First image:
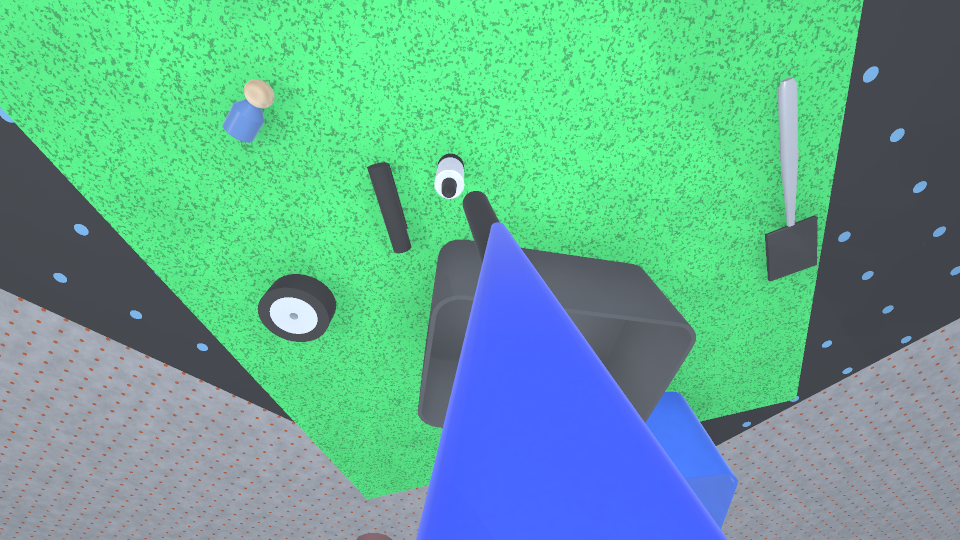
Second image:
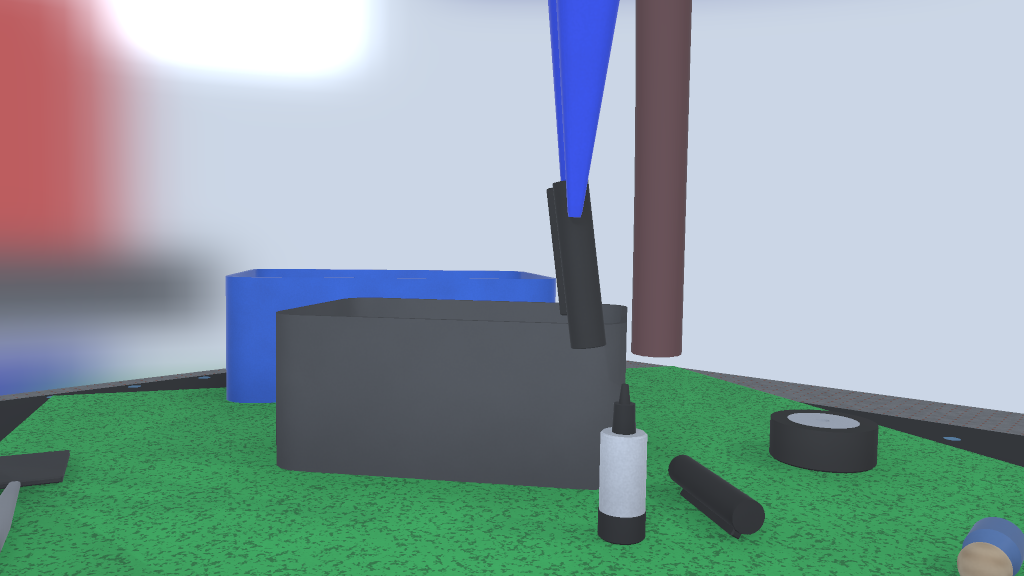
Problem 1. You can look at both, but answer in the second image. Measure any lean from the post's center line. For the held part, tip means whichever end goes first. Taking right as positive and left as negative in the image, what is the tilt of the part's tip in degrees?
7.6°
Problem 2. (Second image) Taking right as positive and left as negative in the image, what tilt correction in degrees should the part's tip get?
-7.6°
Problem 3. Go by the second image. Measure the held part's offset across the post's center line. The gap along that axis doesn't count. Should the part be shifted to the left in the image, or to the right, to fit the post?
It should be shifted to the right.
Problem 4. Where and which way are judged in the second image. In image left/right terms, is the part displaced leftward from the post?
Yes
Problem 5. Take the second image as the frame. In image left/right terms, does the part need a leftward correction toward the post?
No
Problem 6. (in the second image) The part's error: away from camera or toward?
Toward the camera.
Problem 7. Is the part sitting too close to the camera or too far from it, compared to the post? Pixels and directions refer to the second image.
Too close
